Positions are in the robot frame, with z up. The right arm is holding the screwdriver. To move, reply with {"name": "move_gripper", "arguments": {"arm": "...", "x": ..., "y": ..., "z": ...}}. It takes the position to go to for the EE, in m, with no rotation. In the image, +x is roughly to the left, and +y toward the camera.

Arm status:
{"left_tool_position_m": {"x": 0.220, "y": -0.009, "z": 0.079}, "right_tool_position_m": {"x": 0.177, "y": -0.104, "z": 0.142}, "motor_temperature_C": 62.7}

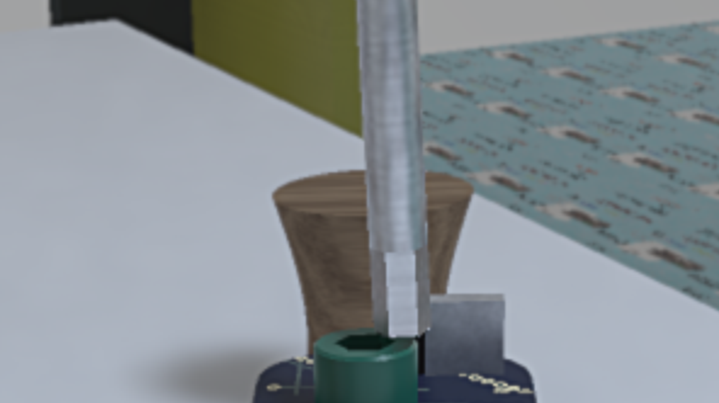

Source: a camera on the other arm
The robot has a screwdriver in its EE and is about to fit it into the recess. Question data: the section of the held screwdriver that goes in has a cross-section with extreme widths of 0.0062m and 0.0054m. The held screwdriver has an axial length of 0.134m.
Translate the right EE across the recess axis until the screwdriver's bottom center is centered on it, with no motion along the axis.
{"name": "move_gripper", "arguments": {"arm": "right", "x": 0.181, "y": -0.105, "z": 0.142}}
